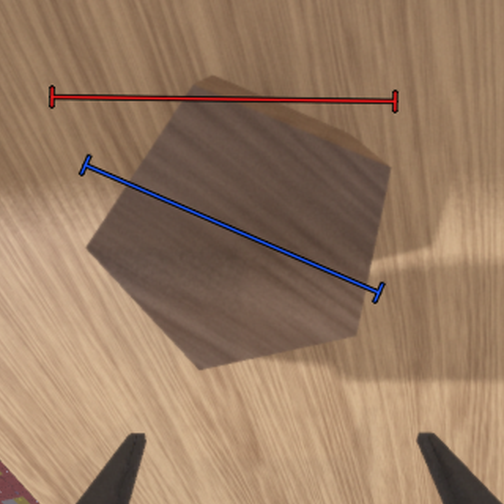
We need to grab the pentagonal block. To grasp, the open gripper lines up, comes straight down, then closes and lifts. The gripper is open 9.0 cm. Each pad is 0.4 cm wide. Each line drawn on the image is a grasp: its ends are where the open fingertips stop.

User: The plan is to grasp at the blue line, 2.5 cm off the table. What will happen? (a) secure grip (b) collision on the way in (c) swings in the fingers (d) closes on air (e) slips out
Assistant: a
